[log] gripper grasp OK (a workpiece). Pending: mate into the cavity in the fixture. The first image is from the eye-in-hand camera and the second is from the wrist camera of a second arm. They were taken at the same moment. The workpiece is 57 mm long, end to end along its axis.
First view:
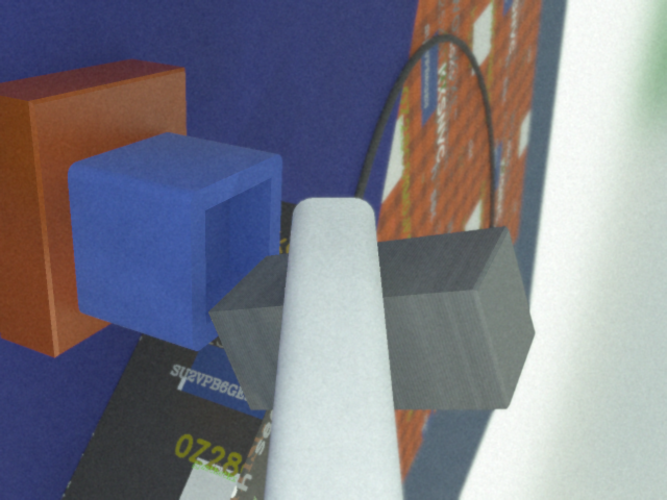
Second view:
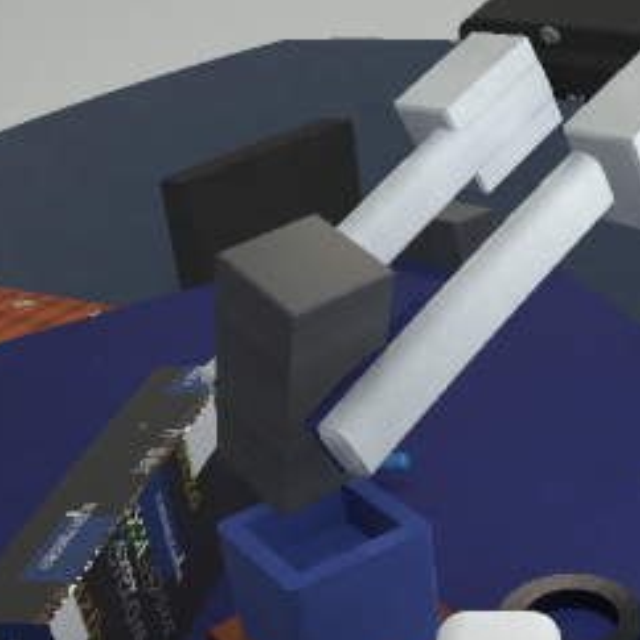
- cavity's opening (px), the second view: (320, 524)
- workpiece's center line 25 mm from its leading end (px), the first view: (356, 324)
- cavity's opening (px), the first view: (239, 248)

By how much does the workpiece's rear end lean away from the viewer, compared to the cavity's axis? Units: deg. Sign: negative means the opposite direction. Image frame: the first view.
-11

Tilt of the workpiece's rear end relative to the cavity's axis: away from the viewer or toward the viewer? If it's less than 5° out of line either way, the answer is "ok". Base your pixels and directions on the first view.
toward
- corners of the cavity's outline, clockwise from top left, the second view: (241, 524), (340, 480), (403, 525), (298, 573)
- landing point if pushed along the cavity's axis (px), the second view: (297, 489)

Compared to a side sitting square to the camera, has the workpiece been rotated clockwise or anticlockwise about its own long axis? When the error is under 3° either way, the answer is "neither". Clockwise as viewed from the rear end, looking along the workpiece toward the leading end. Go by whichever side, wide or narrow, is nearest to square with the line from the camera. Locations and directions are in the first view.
anticlockwise
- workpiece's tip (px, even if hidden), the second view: (292, 464)
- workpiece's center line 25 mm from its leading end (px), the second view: (297, 382)
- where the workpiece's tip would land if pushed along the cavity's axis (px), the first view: (230, 322)

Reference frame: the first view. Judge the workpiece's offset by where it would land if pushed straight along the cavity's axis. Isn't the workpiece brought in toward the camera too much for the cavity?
No

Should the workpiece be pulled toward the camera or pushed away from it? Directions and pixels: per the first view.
pulled
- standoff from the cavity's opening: 6.8 mm
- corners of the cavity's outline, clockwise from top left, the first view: (205, 210), (271, 177), (268, 280), (206, 325)
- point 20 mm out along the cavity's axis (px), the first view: (322, 270)
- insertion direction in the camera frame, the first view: [-0.90, -0.22, 0.38]
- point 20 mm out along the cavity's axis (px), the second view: (306, 443)

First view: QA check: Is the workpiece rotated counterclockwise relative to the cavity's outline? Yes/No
Yes

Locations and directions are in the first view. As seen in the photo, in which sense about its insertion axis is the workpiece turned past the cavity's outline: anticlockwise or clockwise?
anticlockwise
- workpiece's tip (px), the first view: (256, 330)

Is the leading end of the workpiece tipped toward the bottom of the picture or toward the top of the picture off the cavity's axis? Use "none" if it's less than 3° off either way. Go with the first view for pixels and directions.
down

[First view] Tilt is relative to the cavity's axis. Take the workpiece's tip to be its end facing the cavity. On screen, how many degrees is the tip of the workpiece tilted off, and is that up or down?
17°, down

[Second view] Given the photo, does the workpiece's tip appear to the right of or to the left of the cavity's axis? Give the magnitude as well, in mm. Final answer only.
3.7 mm left

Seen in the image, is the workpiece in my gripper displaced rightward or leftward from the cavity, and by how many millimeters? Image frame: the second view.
Leftward, 3.7 mm
